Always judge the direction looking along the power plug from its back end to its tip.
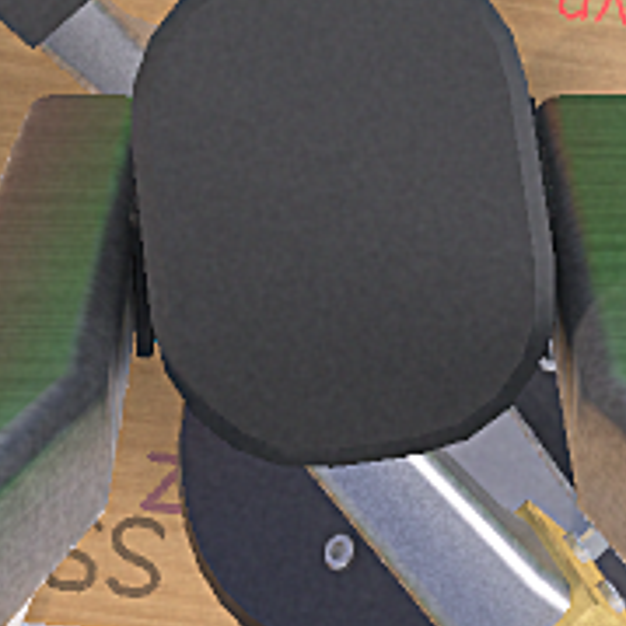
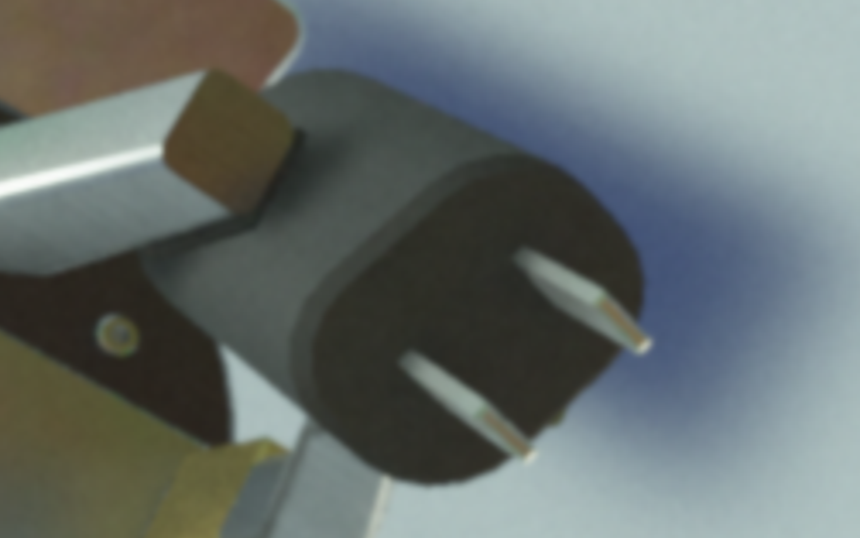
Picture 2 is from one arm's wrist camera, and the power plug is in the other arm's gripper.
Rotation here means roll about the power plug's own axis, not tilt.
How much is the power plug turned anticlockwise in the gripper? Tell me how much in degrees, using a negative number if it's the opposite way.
8

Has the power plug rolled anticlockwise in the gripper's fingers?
Yes
